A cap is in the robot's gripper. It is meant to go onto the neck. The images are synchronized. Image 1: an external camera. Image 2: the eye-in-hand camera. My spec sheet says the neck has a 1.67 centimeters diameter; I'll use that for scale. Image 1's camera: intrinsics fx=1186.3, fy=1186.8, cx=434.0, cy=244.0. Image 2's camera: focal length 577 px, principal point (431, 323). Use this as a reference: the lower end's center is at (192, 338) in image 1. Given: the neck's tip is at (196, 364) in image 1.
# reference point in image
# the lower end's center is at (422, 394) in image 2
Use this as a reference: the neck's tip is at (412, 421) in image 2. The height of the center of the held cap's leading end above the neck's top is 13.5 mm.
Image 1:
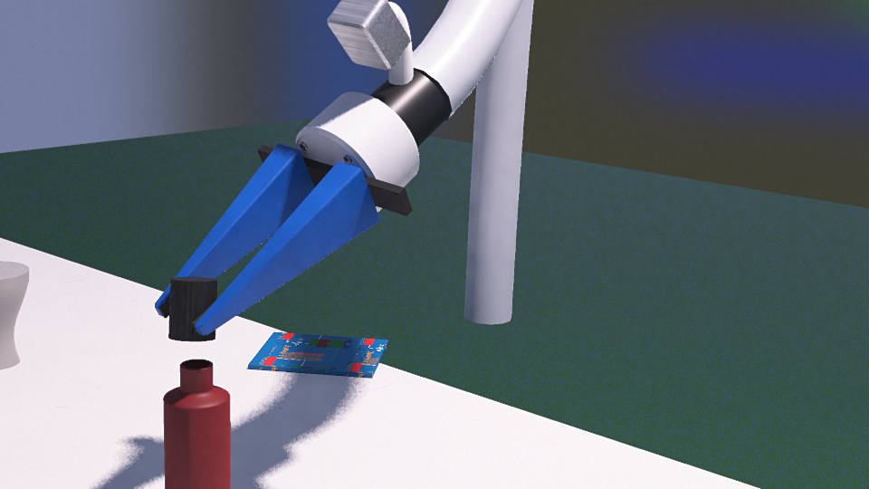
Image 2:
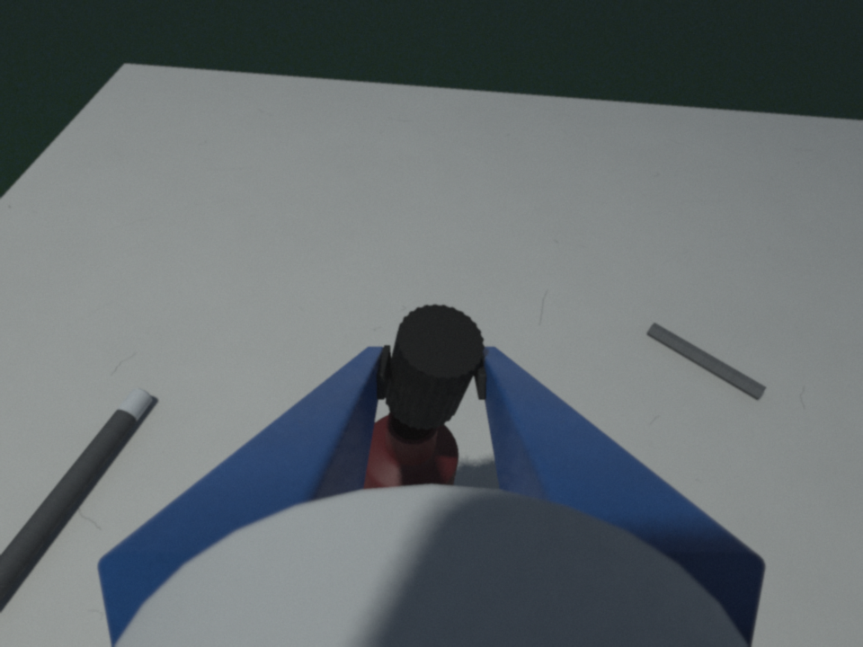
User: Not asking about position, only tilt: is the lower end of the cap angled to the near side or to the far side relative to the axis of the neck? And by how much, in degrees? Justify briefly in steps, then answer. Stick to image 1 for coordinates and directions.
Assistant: If it were straight, the cap would be seen about 72° from end-on
It's seen about 82° from end-on
Its upper end leans 82 - 72 = 10° to the far side, so its lower end points to the near side
Final answer: 10° to the near side
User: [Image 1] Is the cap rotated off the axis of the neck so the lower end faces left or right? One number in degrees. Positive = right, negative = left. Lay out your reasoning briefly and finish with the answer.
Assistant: Lower end at (192, 338)
30 mm back along its center line: (194, 279)
If it were straight, that would be at (191, 281)
The difference has a component of 2.8 px right
At about 2.03 px/mm, that's 2.8 / 2.03 = 1.4 mm
Its upper end leans asin(1.4 / 30) = 3° that way, so its lower end points left
Final answer: -3
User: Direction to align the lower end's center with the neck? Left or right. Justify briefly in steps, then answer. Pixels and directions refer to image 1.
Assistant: Lower end at (192, 338), neck at (196, 364)
Gap along the axis ≈ 13.5 mm
Pushed straight on, it lands at (192, 363)
Its miss has a component of 4.1 px left
Scale that way ≈ 2.01 px/mm
Offset = 4.1 / 2.01 = 2.0 mm
Final answer: Right
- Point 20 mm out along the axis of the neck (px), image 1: (196, 326)
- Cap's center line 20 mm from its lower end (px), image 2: (434, 359)
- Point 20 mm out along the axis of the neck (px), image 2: (416, 382)
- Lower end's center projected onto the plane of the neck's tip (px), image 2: (419, 419)
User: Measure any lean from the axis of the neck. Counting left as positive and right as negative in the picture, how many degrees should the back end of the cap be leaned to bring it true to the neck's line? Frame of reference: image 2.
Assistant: 7°
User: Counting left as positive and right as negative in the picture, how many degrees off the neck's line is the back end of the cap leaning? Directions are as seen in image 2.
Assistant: -7°
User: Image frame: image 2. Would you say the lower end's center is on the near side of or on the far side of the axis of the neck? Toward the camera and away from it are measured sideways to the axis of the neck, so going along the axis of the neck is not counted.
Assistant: Far side
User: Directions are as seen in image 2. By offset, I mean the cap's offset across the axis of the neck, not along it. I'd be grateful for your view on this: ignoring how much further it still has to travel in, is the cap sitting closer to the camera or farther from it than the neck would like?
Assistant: farther
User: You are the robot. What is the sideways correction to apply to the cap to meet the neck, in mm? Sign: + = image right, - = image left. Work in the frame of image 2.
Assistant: -2.1 mm
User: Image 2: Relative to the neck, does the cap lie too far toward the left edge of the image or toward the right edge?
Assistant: It lies too far toward the right edge.
